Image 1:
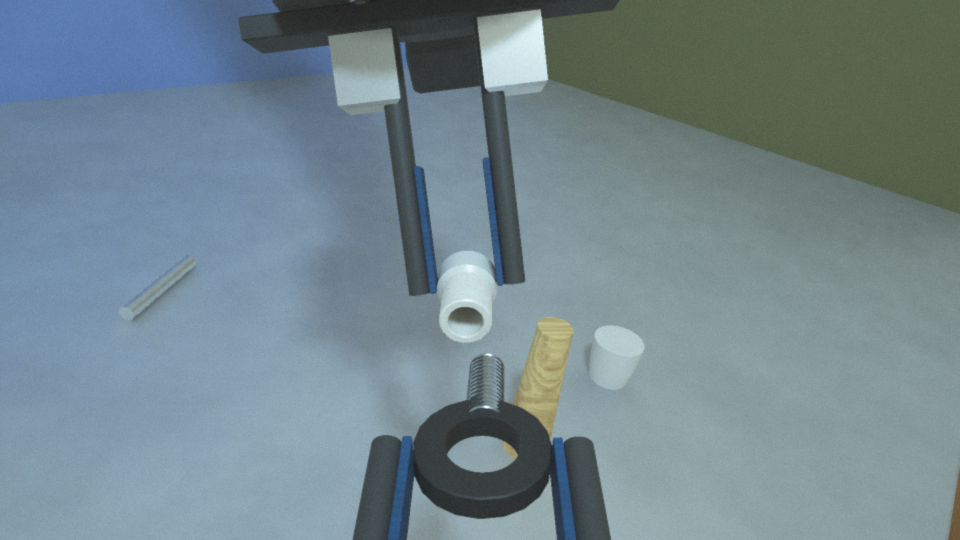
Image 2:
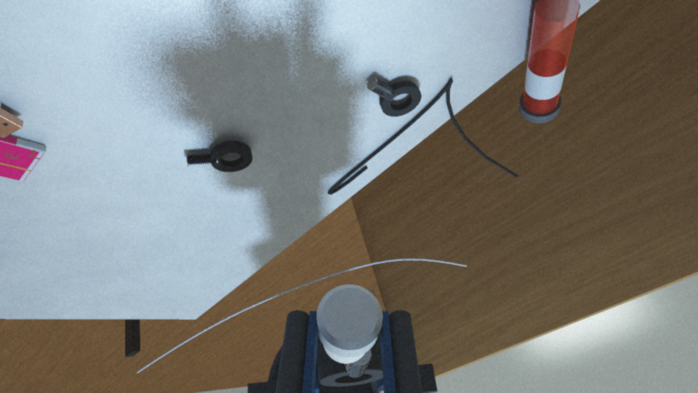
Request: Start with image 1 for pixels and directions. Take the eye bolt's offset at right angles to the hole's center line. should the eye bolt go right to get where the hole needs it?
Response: no

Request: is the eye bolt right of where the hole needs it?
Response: yes

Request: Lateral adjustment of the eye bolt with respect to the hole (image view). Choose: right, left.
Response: Left

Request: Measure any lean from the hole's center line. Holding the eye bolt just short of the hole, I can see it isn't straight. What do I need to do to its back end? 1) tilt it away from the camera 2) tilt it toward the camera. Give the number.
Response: 1

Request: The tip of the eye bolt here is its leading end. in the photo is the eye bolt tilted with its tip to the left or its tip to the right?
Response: right
